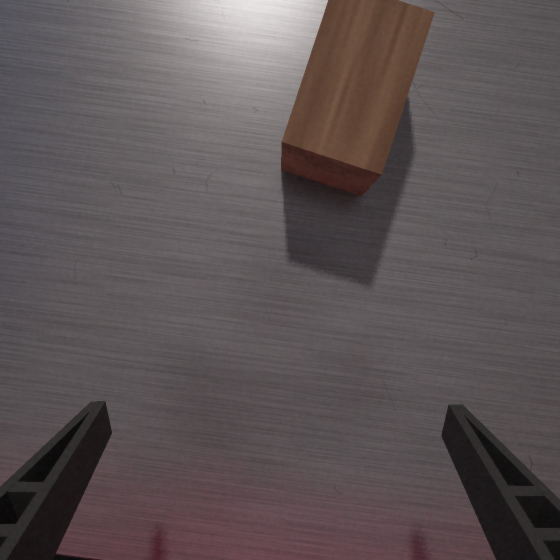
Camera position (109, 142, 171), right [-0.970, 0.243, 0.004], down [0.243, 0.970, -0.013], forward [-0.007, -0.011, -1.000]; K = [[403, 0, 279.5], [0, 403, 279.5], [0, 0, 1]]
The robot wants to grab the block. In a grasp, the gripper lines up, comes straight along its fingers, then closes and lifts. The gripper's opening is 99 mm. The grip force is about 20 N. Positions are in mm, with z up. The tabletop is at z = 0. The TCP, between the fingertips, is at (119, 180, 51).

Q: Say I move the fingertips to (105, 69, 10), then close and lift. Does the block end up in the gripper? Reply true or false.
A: false

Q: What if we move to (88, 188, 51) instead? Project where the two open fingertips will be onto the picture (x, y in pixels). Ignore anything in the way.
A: (215, 416) and (550, 419)

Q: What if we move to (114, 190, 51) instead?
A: (132, 446) and (468, 449)

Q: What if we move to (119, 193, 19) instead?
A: (153, 421) and (417, 423)
